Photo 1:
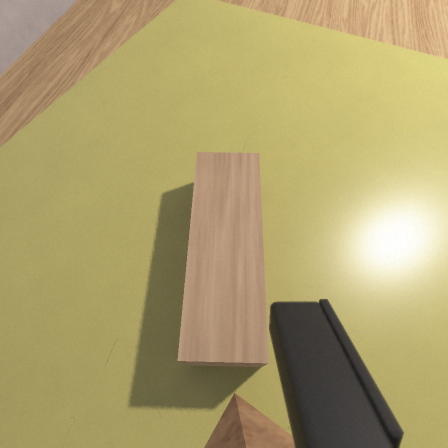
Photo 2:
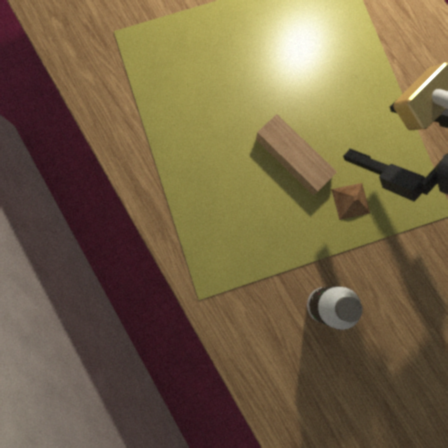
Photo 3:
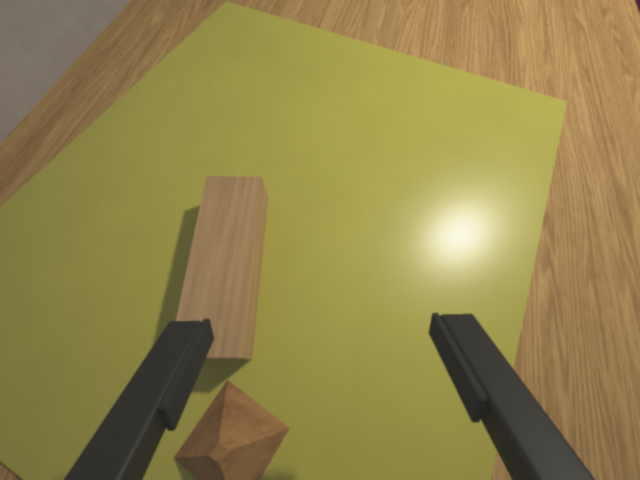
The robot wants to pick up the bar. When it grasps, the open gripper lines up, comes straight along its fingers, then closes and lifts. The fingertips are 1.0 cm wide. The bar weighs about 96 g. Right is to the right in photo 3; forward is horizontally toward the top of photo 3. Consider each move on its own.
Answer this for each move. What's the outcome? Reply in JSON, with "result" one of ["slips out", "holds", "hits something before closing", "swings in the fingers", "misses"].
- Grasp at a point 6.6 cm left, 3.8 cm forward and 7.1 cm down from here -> {"result": "holds"}
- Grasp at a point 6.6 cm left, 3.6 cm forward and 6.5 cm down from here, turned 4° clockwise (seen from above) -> {"result": "slips out"}
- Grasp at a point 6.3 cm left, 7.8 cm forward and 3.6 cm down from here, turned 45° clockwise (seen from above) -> {"result": "misses"}
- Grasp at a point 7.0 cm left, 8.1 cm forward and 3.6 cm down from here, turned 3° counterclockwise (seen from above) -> {"result": "misses"}
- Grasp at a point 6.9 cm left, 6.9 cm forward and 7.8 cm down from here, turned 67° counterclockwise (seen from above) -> {"result": "hits something before closing"}
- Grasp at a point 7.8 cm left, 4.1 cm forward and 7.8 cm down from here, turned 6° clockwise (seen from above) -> {"result": "holds"}
